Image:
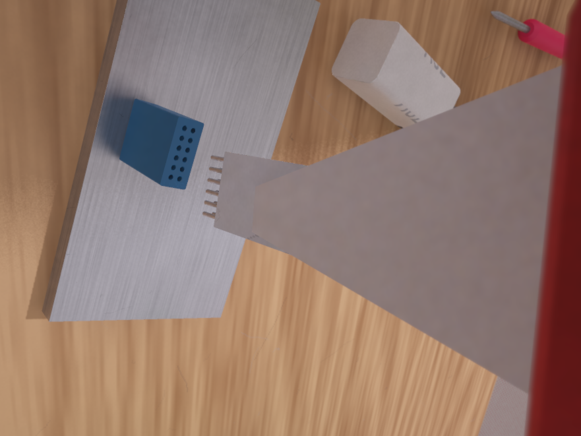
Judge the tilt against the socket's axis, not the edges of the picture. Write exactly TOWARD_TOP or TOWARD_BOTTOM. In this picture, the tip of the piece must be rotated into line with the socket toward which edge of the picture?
TOWARD_TOP
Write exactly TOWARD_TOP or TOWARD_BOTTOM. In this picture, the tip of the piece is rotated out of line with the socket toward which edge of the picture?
TOWARD_BOTTOM
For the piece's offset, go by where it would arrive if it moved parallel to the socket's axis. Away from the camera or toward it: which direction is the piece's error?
Toward the camera.
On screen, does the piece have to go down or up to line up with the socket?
Up
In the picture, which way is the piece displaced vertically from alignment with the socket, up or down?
Down
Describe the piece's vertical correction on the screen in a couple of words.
Move it up
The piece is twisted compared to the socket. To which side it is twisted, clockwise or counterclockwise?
Counterclockwise
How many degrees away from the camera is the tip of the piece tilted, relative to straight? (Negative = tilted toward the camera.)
3°
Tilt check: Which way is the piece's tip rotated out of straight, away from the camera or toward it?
The tip is rotated 3° away from the camera.
